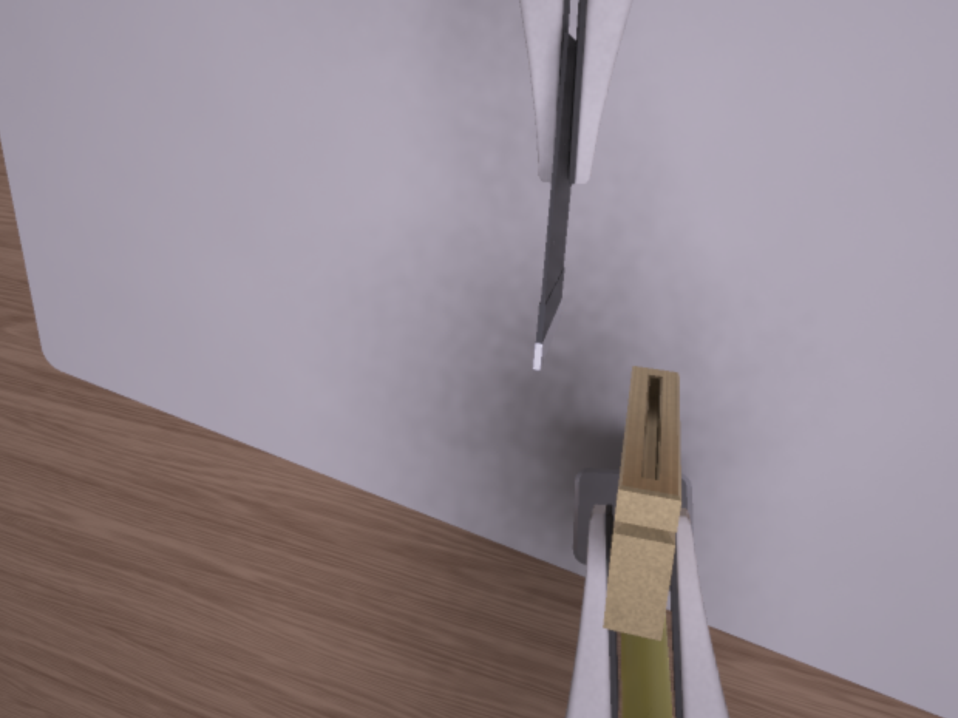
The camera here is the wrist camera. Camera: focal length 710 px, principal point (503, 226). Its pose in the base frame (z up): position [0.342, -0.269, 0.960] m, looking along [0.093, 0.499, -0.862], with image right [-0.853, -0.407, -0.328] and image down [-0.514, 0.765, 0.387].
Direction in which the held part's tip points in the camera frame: [-0.08, 0.98, 0.18]
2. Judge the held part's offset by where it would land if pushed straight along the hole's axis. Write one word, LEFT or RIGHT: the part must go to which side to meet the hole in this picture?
RIGHT
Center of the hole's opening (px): (653, 421)
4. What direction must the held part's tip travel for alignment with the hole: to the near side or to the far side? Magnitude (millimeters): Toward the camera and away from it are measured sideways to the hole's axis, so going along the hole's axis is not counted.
Near side, 15.2 mm
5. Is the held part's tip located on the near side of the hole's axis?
No
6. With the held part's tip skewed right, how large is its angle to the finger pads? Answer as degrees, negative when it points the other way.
-2
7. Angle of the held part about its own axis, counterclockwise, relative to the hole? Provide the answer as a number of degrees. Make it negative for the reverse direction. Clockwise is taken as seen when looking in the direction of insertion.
1
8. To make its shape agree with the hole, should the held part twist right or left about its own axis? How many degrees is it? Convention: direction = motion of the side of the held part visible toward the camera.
Left, 1°
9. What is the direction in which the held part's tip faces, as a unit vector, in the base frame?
[-0.42, 0.87, 0.25]
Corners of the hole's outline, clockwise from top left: (650, 375), (660, 377), (657, 478), (643, 476)
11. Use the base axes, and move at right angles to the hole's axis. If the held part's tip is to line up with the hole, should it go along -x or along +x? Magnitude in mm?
-x, 16.7 mm
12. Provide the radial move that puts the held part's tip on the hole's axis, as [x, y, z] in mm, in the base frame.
[-16.7, -9.5, 12.2]
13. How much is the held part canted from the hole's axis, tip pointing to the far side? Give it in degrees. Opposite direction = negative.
-8
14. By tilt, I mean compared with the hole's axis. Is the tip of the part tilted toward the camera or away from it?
toward
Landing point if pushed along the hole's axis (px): (546, 356)
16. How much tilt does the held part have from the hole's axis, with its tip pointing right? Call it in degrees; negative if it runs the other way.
-1
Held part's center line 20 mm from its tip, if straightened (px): (556, 226)
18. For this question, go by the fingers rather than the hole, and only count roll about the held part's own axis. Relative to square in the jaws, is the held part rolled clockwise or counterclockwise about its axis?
Clockwise
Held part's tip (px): (548, 342)
